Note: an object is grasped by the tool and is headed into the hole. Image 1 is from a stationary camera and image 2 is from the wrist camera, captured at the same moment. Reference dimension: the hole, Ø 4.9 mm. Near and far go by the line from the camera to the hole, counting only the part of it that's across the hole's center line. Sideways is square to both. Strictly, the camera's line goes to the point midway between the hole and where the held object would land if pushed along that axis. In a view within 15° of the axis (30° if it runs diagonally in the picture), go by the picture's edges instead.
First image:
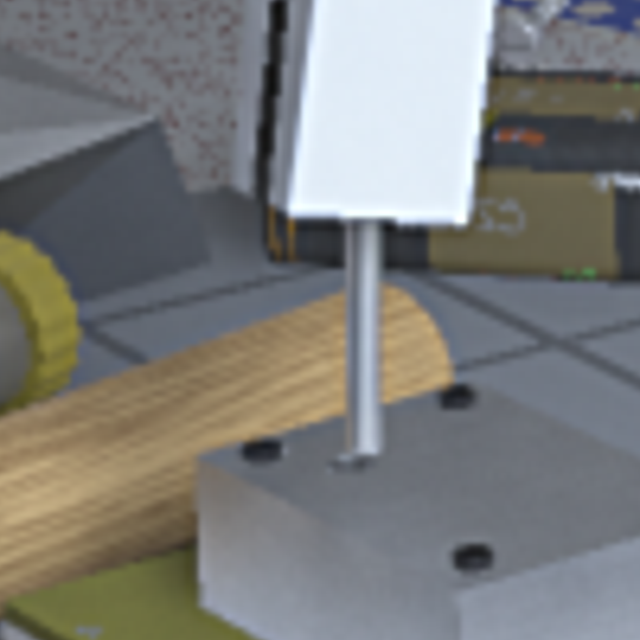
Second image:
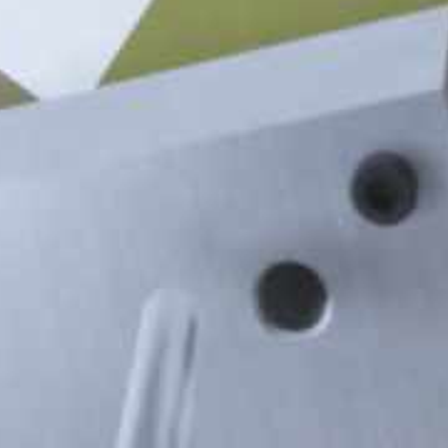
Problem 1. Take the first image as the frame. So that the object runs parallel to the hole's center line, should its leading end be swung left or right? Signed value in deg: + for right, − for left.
2
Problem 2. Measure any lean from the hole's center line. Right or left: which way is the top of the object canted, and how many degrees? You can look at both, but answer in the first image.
Right, 2 degrees
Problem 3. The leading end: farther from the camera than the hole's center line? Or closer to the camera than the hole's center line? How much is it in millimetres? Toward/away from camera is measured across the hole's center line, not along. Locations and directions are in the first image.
Closer, 7.1 mm
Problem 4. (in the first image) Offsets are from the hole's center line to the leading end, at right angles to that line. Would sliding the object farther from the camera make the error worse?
No
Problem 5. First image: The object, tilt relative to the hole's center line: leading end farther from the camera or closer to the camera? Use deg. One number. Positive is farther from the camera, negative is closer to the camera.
-11
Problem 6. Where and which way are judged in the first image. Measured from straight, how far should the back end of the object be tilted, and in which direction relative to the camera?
11°, toward the camera
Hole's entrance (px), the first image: (352, 463)
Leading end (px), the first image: (362, 452)
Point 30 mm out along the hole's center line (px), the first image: (342, 205)
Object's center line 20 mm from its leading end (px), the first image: (363, 271)
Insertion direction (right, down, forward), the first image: [0.01, 0.98, 0.20]
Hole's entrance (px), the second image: (291, 300)
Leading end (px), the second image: (173, 310)
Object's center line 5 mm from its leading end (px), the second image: (165, 363)
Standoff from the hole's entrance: 3.8 mm
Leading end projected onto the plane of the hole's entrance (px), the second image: (188, 279)
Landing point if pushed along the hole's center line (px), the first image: (363, 485)
